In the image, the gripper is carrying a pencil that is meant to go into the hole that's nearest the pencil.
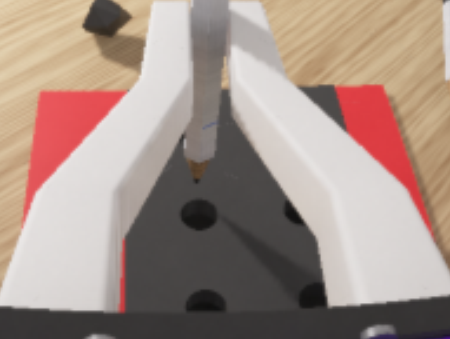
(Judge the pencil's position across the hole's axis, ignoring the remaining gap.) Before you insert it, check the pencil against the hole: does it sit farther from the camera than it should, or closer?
Farther
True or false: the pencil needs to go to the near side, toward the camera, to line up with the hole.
True
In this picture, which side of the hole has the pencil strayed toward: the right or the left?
It has strayed toward the left.
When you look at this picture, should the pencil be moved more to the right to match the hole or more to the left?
right
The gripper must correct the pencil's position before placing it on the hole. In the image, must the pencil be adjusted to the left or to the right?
To the right
